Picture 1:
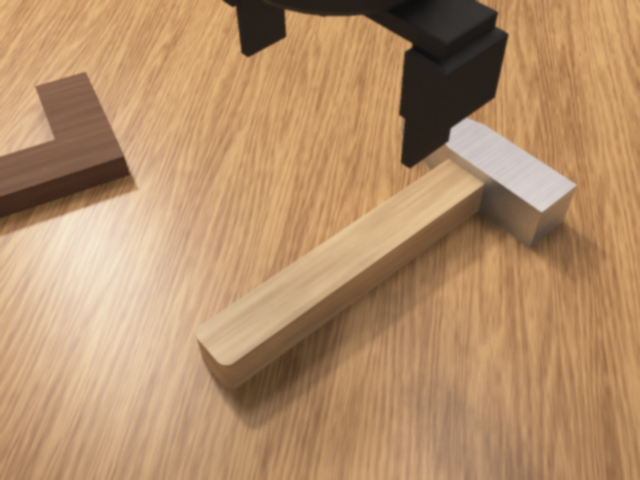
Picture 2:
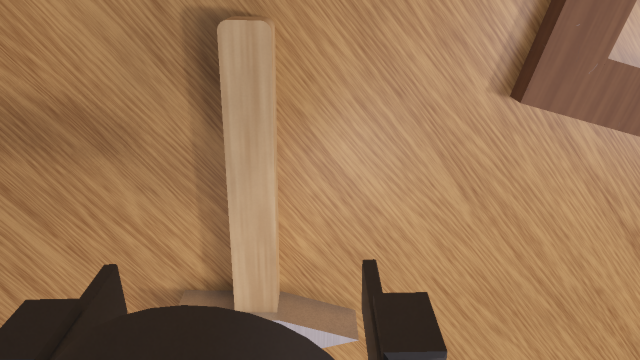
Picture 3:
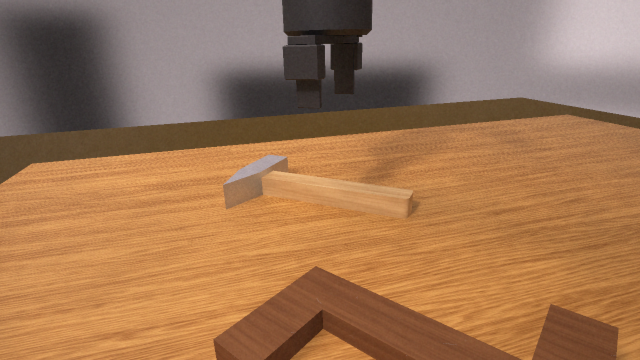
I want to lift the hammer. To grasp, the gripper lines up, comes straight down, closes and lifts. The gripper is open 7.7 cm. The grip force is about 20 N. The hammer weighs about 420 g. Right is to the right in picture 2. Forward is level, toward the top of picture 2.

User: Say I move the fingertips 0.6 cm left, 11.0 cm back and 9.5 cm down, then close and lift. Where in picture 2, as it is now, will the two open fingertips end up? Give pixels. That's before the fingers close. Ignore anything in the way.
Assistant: (202, 345) and (331, 342)

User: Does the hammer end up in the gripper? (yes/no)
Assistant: no

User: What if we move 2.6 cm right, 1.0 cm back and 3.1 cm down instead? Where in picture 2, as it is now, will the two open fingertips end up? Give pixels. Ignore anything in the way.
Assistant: (223, 261) and (420, 257)

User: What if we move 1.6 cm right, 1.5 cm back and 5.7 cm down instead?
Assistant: (213, 239) and (386, 235)

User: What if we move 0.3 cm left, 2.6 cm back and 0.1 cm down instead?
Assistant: (128, 350) and (350, 346)

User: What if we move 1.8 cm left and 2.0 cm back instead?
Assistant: (79, 337) and (305, 333)
